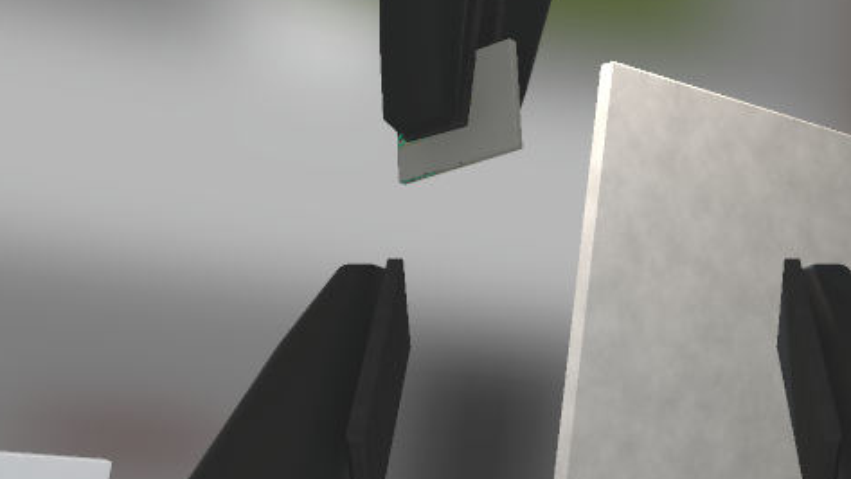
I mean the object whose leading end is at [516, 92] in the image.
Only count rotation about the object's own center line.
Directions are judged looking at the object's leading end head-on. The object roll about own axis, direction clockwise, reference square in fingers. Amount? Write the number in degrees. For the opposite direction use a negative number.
-11
